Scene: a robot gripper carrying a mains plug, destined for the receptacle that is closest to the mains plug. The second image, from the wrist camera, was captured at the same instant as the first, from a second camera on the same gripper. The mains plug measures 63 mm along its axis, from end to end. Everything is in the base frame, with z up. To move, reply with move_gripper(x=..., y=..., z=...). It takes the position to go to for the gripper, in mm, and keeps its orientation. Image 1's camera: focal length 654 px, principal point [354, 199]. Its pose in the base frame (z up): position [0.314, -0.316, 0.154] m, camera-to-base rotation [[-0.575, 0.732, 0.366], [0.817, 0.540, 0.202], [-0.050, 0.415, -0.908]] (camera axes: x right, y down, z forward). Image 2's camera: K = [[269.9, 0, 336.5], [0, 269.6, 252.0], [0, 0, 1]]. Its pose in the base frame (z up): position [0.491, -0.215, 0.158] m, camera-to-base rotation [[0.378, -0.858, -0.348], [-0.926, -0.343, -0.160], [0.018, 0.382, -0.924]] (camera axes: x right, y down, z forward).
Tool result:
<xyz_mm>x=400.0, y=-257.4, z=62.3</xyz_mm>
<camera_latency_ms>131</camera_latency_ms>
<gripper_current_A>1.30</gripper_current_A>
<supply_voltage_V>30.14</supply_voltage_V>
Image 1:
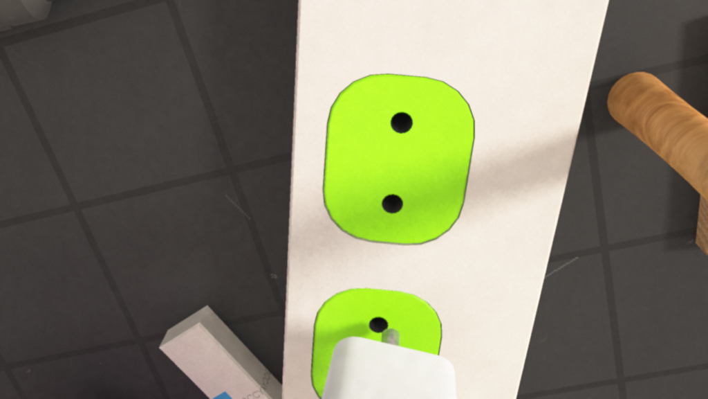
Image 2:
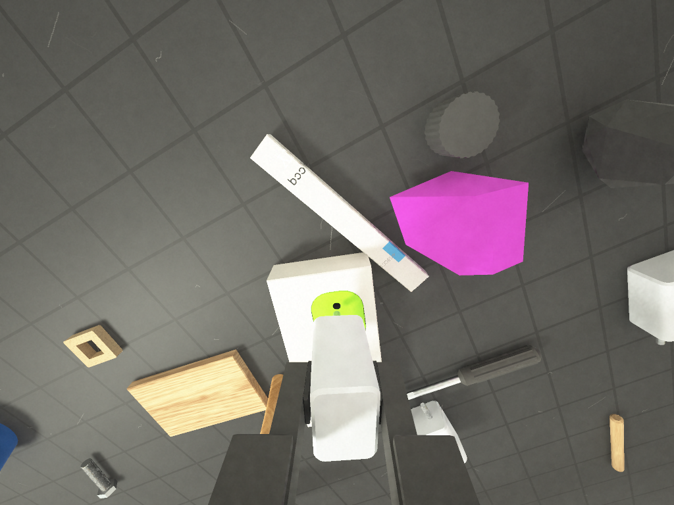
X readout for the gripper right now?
400.0 mm
